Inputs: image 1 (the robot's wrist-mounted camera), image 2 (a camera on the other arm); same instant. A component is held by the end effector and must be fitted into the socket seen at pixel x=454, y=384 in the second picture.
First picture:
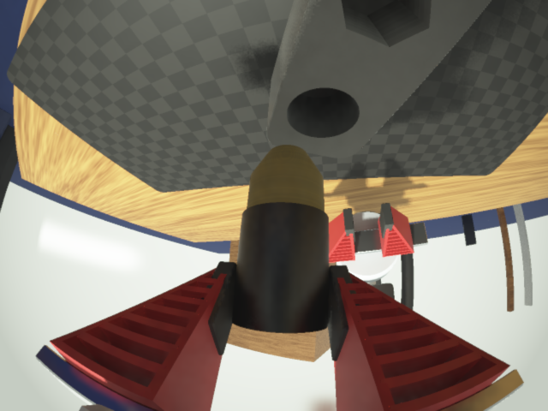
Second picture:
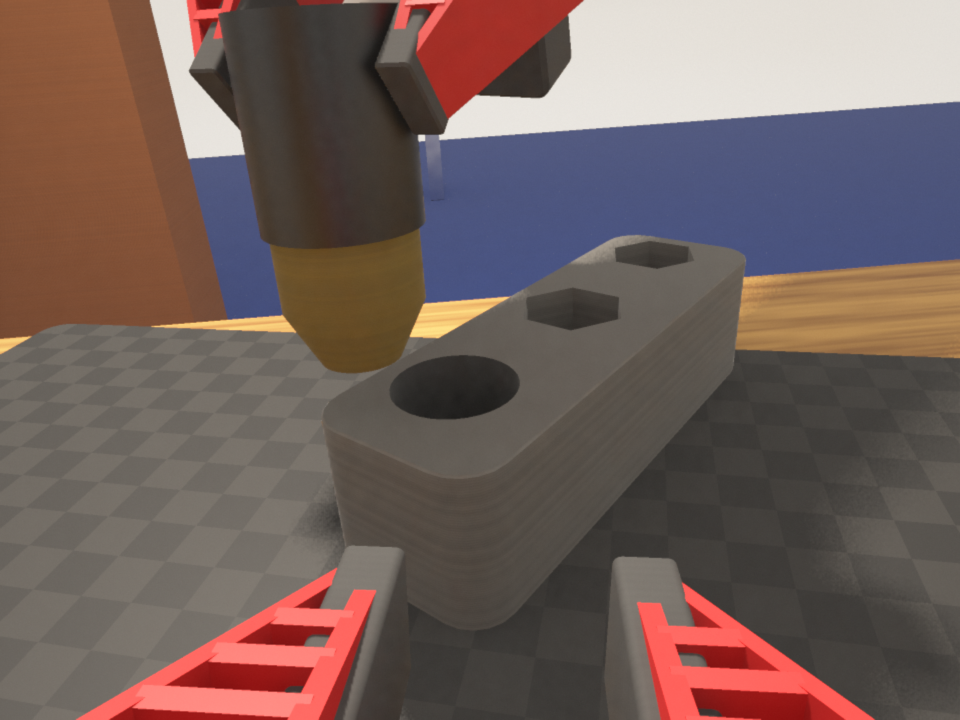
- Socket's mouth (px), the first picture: (323, 115)
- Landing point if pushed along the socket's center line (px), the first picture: (288, 135)
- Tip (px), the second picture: (362, 355)
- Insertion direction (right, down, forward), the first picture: [0.05, -0.94, 0.35]

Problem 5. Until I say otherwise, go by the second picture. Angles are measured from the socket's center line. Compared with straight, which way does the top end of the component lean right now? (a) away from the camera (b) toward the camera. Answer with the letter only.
a

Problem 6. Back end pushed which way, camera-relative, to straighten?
Toward the camera.
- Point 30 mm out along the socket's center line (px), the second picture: (444, 269)
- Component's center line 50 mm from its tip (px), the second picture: (330, 127)
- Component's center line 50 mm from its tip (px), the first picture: (282, 269)
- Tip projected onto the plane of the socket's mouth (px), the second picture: (369, 404)

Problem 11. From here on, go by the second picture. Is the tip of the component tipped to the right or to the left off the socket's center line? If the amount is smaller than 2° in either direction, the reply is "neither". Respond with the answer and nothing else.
neither
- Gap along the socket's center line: 13 mm
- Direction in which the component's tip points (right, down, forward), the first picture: [0.06, -0.92, 0.38]

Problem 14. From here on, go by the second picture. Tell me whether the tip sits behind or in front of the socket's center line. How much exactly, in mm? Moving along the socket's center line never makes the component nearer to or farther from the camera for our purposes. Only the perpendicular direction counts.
In front, 5 mm

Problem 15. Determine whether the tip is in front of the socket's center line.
Yes
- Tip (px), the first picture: (287, 157)

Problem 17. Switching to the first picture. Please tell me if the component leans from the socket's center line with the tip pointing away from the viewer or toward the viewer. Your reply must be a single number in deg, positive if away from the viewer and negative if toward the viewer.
2

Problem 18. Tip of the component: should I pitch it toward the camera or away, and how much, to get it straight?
Toward, 2°
